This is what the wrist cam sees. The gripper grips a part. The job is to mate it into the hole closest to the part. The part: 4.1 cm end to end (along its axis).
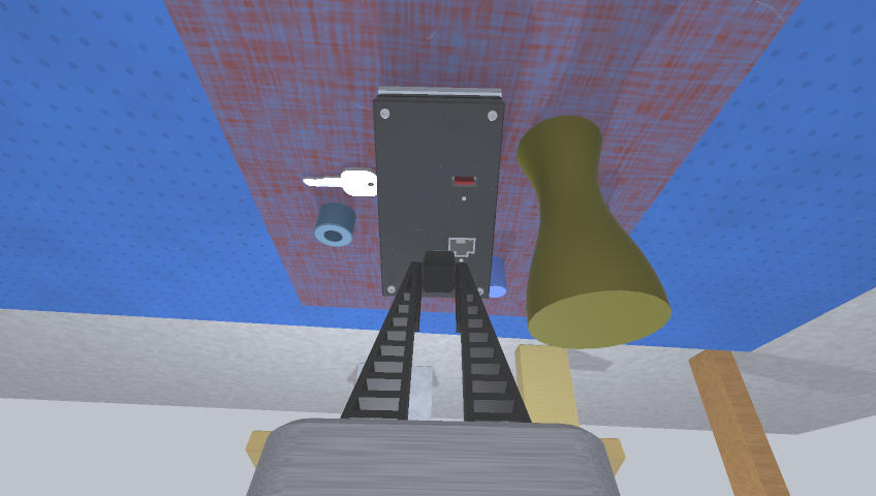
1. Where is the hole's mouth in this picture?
(461, 245)
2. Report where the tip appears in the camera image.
(439, 256)
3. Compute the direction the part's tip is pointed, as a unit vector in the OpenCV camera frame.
[0.02, -0.21, 0.98]
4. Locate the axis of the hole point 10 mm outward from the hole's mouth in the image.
(462, 254)
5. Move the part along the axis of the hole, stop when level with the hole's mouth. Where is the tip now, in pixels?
(440, 250)
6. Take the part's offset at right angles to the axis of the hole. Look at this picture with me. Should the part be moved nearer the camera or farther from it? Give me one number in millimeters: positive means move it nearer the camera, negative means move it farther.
+2.3 mm
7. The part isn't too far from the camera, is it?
Yes, it is.
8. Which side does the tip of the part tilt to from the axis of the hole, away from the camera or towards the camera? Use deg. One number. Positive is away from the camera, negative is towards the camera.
14
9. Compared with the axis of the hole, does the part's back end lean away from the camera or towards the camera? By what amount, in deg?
Towards, 14°
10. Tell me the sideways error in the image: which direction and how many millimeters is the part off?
Left, 11.4 mm
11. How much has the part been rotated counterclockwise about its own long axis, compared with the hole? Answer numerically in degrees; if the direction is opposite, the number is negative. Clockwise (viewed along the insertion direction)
0
